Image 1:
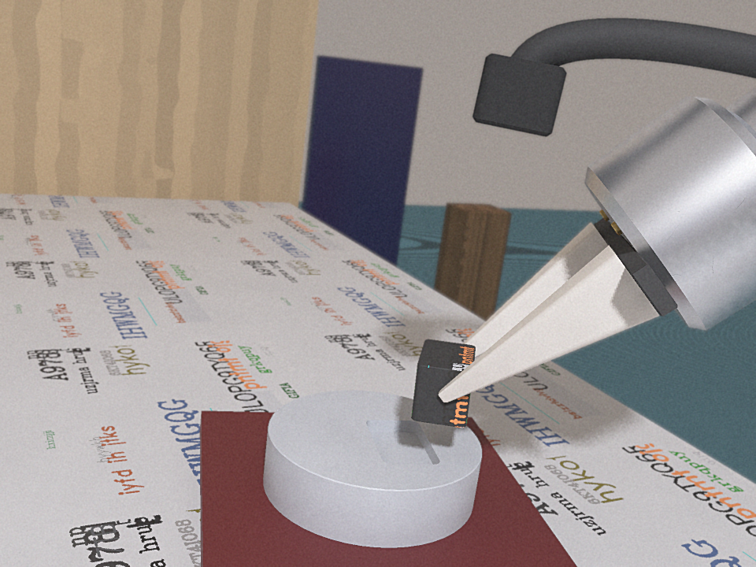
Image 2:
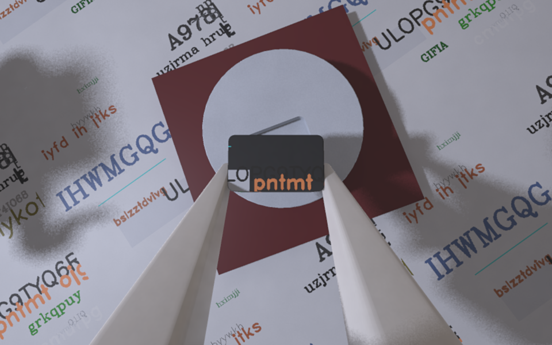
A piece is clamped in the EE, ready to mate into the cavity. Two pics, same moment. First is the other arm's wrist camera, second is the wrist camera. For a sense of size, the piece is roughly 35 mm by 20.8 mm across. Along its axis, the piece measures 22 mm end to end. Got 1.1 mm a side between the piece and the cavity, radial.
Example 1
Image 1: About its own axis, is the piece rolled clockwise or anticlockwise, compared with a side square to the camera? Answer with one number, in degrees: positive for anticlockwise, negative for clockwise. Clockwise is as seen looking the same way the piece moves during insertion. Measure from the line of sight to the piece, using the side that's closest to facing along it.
-1.3
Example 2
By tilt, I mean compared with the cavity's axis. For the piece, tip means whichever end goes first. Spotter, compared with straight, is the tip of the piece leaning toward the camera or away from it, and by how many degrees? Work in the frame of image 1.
Toward the camera, 2.4°
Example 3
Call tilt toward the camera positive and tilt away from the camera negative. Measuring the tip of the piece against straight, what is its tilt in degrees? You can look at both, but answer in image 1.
+2.4°
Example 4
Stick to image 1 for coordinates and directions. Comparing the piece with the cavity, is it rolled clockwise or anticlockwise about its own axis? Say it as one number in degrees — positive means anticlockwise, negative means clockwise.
-20.5
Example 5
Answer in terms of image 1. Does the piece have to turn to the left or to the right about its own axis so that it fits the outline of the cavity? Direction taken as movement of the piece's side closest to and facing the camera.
Right
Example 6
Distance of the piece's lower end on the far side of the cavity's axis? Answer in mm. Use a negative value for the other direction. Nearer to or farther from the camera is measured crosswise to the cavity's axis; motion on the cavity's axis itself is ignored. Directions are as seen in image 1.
-0.8
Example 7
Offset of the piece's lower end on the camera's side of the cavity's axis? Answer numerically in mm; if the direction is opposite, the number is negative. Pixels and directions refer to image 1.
0.8
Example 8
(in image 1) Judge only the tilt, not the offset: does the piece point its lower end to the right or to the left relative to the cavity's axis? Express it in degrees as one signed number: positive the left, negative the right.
-1.8
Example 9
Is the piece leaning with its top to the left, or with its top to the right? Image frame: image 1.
Top to the left
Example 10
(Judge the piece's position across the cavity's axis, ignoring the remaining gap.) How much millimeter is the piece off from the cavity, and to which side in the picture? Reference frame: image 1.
13.5 mm to the right
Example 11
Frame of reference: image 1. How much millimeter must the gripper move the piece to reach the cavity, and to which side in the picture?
13.5 mm to the left
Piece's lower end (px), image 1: (441, 407)
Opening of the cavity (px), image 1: (401, 441)
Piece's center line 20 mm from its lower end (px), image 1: (447, 359)
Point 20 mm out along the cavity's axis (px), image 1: (408, 395)
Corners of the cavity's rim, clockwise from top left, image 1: (364, 419), (417, 420), (442, 464), (383, 463)
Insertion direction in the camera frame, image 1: [-0.12, 0.95, 0.27]
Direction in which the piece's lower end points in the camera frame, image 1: [-0.10, 0.97, 0.23]
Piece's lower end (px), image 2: (276, 169)
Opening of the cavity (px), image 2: (278, 146)
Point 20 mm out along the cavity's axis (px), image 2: (276, 138)
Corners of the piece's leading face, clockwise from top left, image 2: (237, 146), (314, 146), (314, 192), (237, 192)
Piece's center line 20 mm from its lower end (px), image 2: (276, 163)
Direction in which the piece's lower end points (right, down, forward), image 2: [0.00, 0.10, 1.00]
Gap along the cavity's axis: 17.3 mm
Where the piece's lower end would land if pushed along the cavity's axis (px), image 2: (277, 172)
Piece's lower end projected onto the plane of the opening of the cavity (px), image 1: (435, 447)
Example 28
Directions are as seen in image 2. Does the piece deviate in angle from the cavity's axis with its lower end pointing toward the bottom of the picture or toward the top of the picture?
Down
